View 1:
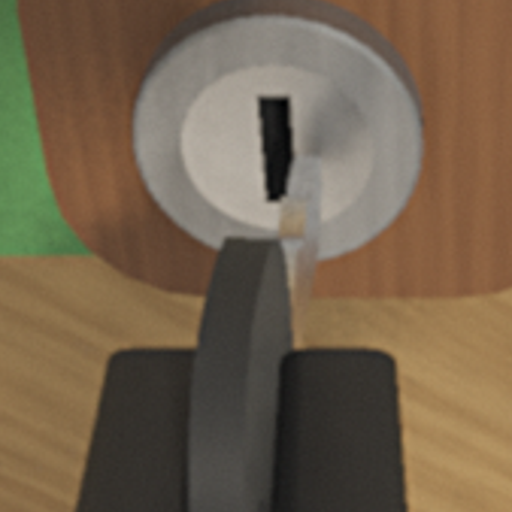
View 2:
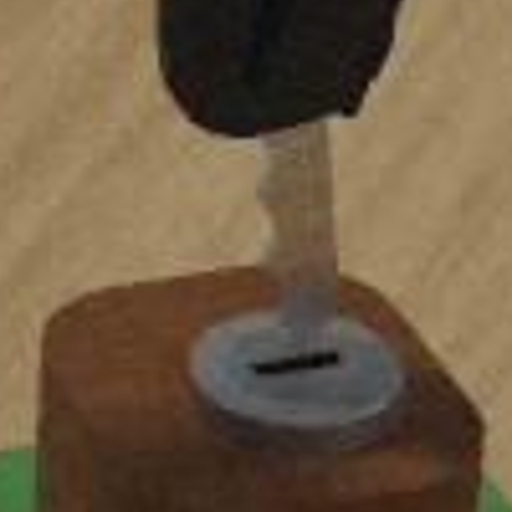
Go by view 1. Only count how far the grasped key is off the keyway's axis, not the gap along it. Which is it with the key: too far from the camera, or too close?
Too far from the camera, 1 mm.
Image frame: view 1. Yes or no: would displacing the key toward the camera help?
Yes
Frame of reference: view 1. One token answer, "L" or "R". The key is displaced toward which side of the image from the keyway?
R
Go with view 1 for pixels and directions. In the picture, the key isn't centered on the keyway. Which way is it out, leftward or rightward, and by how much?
Rightward, 3 mm
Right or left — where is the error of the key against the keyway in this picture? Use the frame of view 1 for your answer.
Right
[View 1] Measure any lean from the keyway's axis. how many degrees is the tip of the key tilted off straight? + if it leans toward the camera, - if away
-7.9°
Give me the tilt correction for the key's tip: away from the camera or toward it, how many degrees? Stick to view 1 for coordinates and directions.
Toward the camera, 7.9°
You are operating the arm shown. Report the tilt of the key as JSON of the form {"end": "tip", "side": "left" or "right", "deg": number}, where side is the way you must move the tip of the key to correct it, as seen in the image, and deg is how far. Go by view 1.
{"end": "tip", "side": "left", "deg": 2.7}
